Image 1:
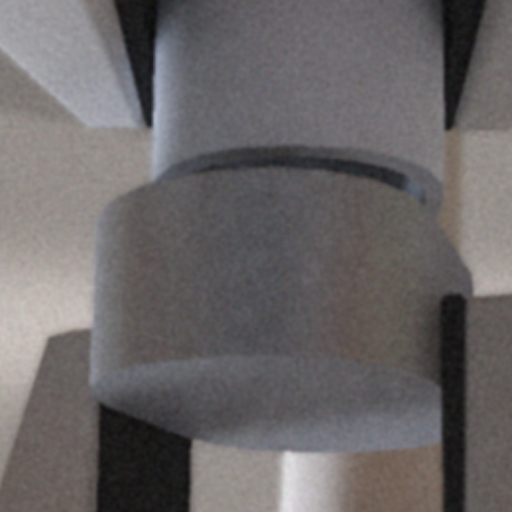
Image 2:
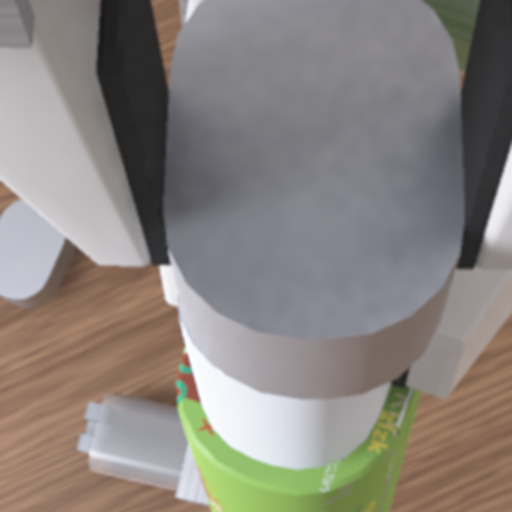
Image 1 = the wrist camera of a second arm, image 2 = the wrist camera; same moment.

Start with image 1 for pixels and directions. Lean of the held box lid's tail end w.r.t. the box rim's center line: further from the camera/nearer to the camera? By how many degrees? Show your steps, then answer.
If it were straight, the held box lid would be seen about 73° from end-on
It's seen about 71° from end-on
Its tail end leans 73 - 71 = 2° nearer to the camera, so its leading end points further from the camera
So: nearer, 2°
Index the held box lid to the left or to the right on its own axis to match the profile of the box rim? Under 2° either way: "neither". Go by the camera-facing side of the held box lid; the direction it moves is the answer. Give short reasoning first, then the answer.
Across its leading end, its midline runs from [155, 274] to [453, 241]
Matched to the box rim, that would run from [139, 257] to [455, 259]
So it's rolled about 20° to the left
So: right
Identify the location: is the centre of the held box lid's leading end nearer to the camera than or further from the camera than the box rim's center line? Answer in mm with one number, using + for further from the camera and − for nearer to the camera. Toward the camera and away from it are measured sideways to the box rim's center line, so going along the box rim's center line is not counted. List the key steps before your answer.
Image 1: leading end at [298, 258], box rim at [298, 226]
Image 2: leading end at [312, 222], box rim at [312, 235]
Let g be the gap along the axis, d the offset away from image 1's camera, and s the offset to the right in image 1
s ≈ 0.0 mm
In image 1 it looks 2.6 mm out along the axis: 0.95 g + 0.32 d = 2.6
In image 2 it looks 1.3 mm out along the axis: 0.49 g - 0.82 d - 0.3 s = 1.3
Solving: g = 2.7 mm, d = 0.0 mm
So: 0.0
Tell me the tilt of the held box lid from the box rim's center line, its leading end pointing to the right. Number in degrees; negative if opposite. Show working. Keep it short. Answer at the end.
Leading end at [298, 258]
10 mm back along its center line: [297, 376]
If it were straight, that would be at [297, 376]
The difference has a component of 0.2 px to the right
At about 12.31 px/mm, that's 0.2 / 12.31 = 0.0 mm
Its tail end leans asin(0.0 / 10) = 0° that way
So: 0
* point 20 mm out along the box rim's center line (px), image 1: [296, 465]
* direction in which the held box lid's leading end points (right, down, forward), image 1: [0.00, -0.98, 0.18]
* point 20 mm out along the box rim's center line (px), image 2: [313, 116]
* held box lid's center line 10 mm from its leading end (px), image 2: [314, 162]
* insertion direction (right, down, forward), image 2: [-0.02, 0.24, 0.97]
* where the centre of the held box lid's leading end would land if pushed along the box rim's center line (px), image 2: [312, 236]
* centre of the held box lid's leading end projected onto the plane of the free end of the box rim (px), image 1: [298, 226]
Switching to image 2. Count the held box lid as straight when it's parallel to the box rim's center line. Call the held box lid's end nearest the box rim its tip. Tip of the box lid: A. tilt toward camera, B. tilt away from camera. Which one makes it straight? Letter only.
B
